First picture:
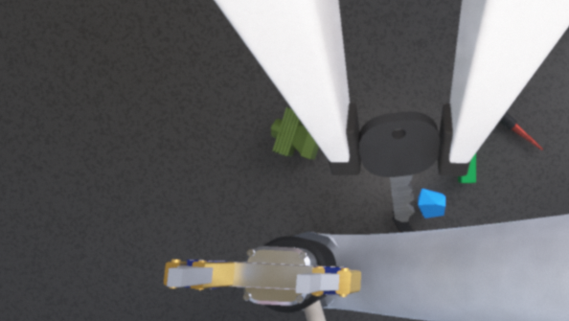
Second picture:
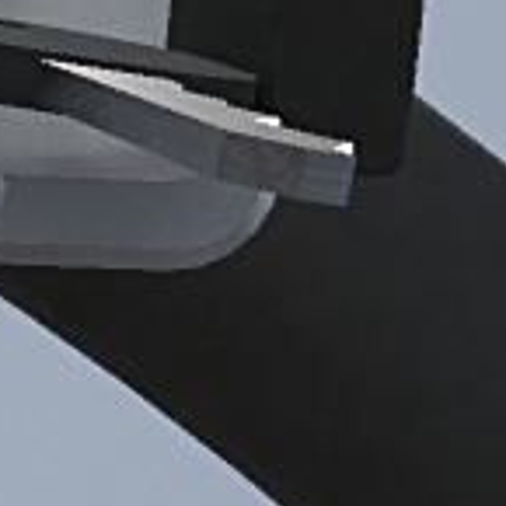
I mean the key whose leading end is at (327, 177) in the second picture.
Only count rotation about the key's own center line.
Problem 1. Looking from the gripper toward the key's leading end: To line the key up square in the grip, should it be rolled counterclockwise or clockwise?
clockwise
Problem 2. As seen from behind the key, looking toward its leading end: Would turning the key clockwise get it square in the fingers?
yes
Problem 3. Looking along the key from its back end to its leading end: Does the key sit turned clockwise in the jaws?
no
